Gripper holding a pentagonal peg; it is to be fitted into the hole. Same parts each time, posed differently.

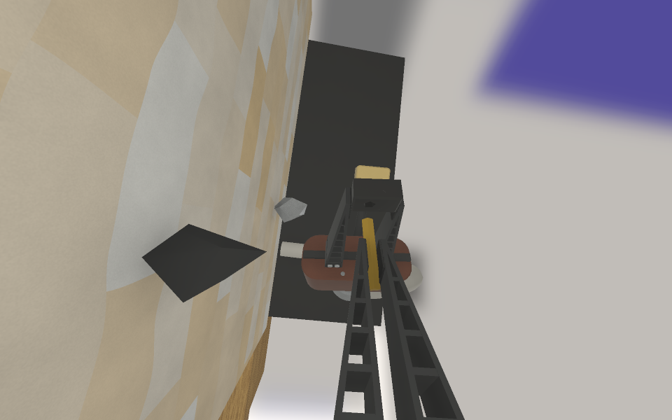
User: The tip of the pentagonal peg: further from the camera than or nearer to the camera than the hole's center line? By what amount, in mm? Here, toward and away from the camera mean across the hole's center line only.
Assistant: 0 mm
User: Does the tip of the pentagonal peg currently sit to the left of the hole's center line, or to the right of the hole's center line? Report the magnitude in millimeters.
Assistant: 2 mm left
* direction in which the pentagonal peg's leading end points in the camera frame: [-0.02, -0.88, 0.47]

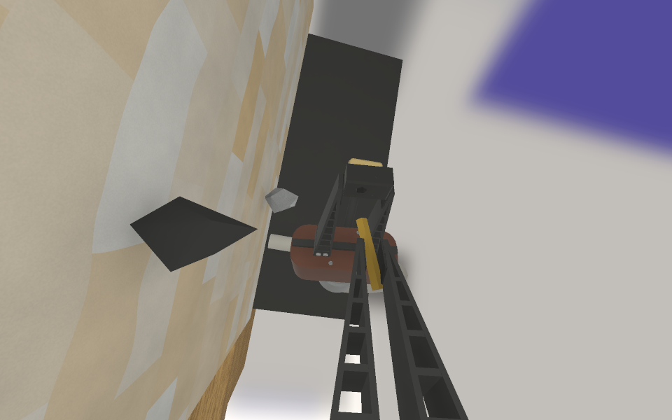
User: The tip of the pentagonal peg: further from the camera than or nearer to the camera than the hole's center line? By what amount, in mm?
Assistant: 0 mm
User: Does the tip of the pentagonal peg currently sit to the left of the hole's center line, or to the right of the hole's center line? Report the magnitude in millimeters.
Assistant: 0 mm
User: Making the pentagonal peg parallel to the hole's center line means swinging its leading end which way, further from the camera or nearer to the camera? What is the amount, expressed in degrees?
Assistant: 4 degrees further
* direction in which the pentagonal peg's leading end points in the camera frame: [-0.17, -0.89, 0.42]

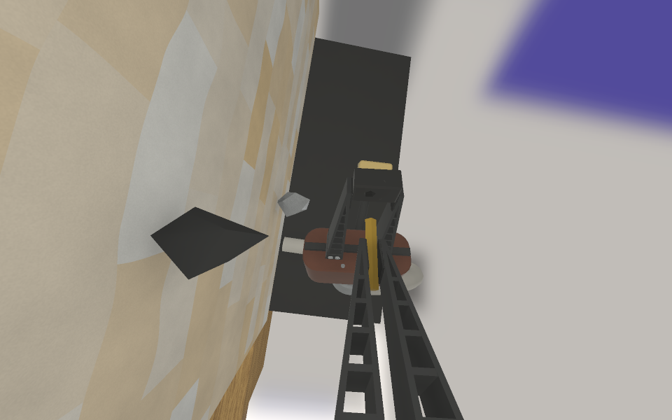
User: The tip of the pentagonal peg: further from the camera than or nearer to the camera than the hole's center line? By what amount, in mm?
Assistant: 0 mm
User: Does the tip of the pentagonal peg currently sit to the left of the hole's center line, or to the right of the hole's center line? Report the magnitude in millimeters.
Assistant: 0 mm
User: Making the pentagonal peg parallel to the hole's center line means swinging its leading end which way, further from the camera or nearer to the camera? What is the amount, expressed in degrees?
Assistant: 0 degrees
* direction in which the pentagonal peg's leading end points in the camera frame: [0.05, -0.88, 0.47]

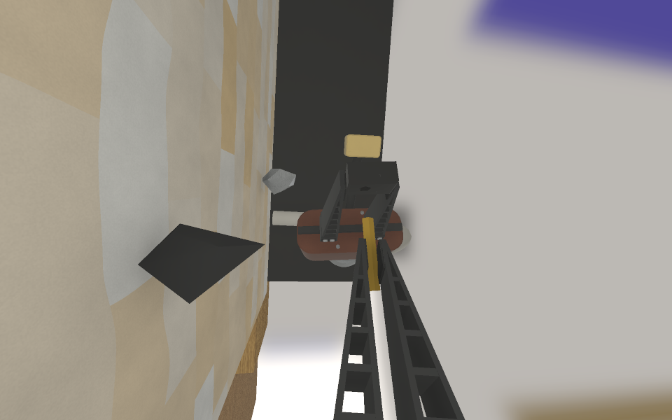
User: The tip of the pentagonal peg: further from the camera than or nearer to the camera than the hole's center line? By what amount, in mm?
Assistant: 0 mm
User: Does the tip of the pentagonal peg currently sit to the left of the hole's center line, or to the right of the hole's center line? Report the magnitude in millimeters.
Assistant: 0 mm
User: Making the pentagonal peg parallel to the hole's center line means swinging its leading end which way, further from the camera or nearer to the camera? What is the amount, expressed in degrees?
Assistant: 0 degrees
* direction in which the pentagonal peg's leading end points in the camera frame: [-0.04, -0.95, 0.30]

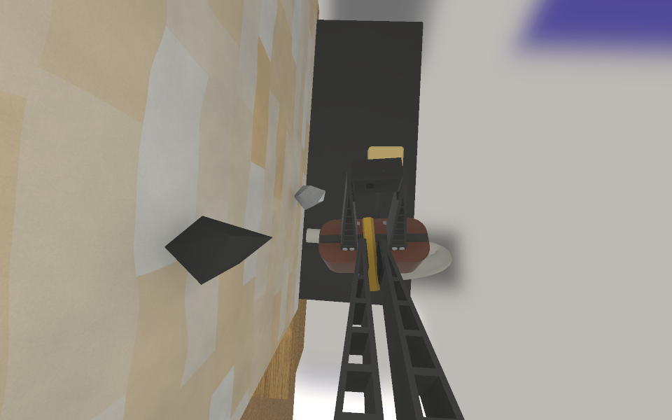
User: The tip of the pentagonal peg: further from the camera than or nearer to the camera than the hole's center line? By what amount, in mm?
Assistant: 1 mm further
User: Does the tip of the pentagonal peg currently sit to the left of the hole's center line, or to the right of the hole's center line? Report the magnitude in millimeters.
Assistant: 3 mm left
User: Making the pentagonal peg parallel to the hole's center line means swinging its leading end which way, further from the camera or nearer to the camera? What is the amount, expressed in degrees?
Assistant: 8 degrees further
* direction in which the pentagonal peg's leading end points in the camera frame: [-0.04, -0.96, 0.29]

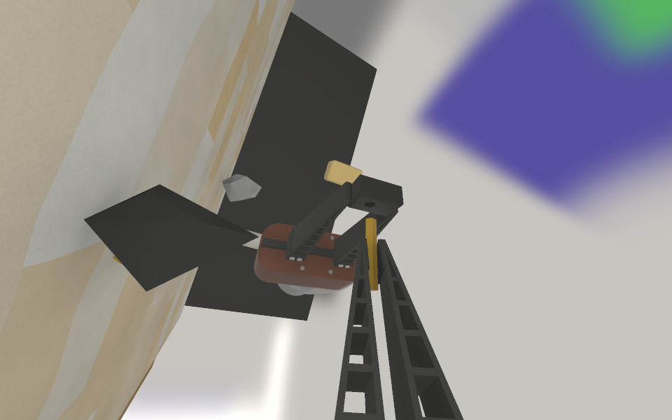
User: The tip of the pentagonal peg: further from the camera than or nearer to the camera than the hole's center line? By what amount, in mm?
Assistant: 2 mm further
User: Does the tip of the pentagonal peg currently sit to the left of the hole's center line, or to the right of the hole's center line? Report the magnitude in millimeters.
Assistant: 0 mm
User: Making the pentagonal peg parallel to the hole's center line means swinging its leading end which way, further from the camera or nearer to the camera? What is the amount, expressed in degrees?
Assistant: 1 degree further
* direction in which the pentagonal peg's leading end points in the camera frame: [0.06, -0.89, 0.45]

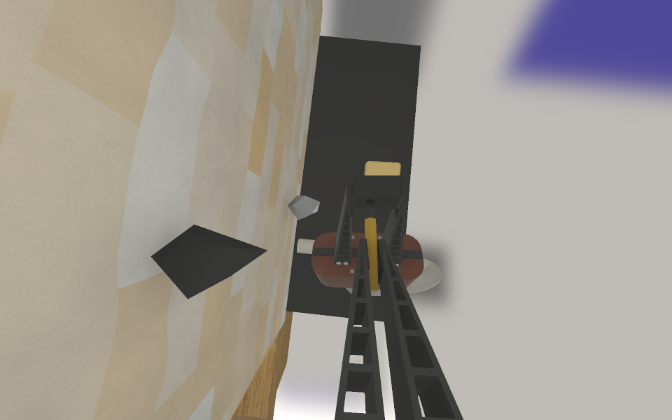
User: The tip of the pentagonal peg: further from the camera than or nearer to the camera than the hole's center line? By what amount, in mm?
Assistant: 2 mm further
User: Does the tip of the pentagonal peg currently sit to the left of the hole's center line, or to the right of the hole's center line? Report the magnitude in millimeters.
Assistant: 0 mm
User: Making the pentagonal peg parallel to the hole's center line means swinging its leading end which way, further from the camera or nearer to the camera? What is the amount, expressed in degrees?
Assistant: 2 degrees further
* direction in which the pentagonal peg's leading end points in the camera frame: [0.04, -0.91, 0.42]
